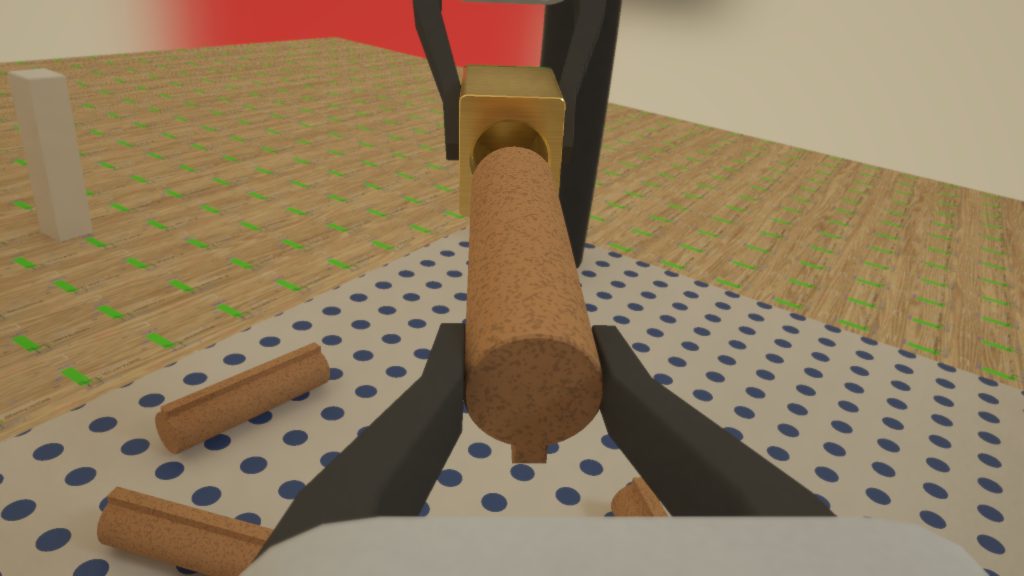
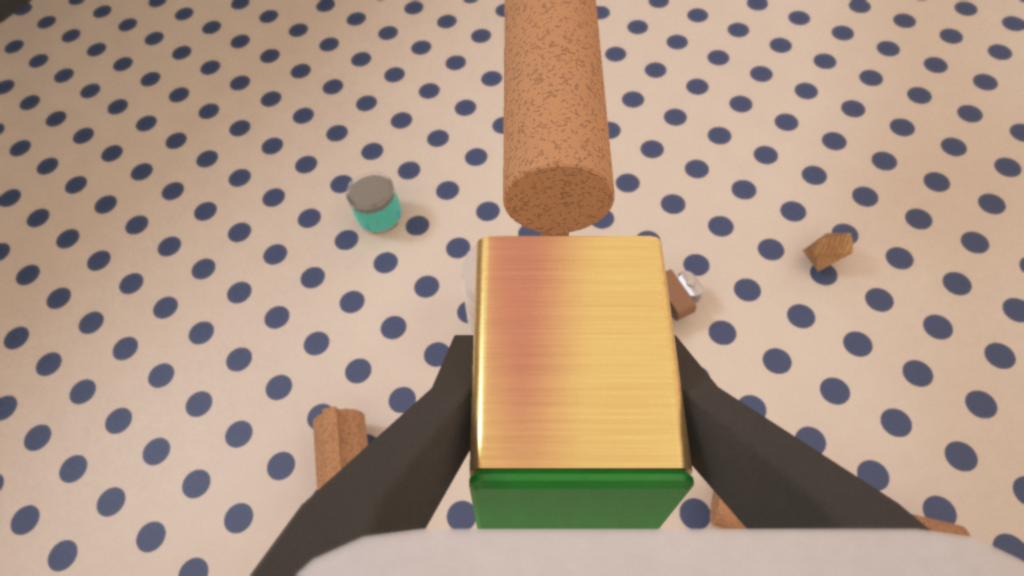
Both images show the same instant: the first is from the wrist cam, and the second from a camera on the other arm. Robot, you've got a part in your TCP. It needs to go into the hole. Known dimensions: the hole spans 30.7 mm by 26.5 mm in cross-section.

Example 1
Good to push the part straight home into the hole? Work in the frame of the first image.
Yes. It's lined up and straight, so slide it straight in.
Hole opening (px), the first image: [510, 159]
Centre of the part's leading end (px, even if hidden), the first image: [513, 186]
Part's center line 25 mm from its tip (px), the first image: [516, 218]
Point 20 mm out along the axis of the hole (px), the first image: [512, 180]
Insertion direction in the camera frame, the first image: [-0.04, -0.49, 0.87]
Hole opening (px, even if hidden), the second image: [562, 294]
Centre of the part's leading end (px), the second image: [558, 202]
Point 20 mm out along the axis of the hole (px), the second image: [559, 219]
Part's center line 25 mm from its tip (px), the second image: [555, 123]
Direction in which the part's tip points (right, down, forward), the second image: [0.00, 0.86, -0.52]
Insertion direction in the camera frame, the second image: [0.00, 0.86, -0.52]
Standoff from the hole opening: 25.1 mm
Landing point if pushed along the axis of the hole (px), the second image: [562, 294]
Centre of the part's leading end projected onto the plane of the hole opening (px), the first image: [510, 159]
